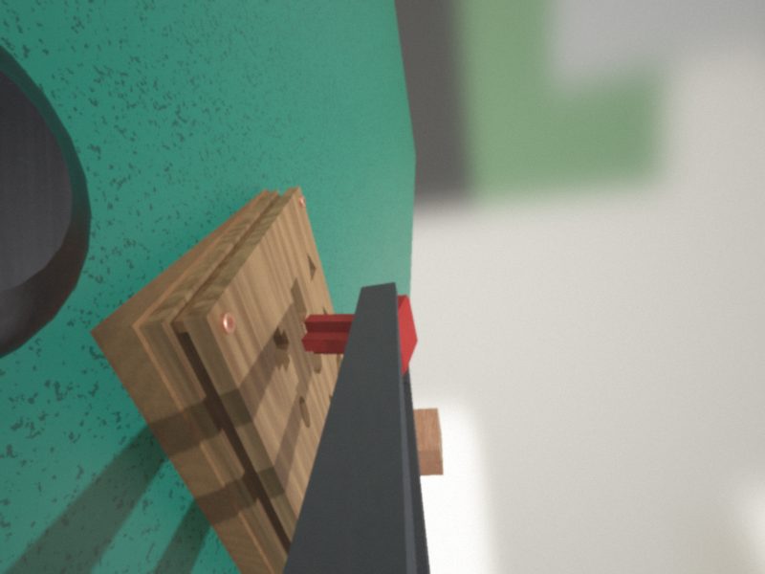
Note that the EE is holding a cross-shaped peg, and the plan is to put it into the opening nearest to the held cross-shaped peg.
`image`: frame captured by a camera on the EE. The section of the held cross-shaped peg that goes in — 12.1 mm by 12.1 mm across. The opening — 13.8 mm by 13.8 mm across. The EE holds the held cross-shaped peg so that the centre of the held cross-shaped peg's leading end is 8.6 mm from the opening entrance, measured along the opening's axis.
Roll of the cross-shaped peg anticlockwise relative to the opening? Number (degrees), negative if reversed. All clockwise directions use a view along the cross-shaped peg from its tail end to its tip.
-3
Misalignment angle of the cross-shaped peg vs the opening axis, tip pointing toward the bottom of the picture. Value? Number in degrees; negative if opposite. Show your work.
Tip at [311, 334]
30 mm back along its center line: [401, 334]
If it were straight, that would be at [405, 321]
The difference has a component of 12.4 px toward the bottom of the picture
At about 3.34 px/mm, that's 12.4 / 3.34 = 3.7 mm
Its tail end leans asin(3.7 / 30) = 7° that way, so its tip points toward the top of the picture
=> -7
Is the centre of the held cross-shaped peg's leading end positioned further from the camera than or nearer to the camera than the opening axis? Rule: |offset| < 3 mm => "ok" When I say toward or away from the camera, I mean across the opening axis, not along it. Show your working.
Tip at [311, 334], opening at [281, 349]
Gap along the axis ≈ 8.6 mm
Pushed straight in, it lands at [286, 338]
Its miss has a component of 5.2 px further from the camera
Scale that way ≈ 1.11 px/mm
Offset = 5.2 / 1.11 = 4.7 mm
=> further
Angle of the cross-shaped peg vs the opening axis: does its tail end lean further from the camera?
no
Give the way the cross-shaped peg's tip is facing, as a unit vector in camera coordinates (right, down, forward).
[-0.93, 0.05, 0.36]
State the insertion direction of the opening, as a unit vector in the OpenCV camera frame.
[-0.98, 0.15, 0.09]
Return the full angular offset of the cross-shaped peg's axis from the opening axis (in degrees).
17
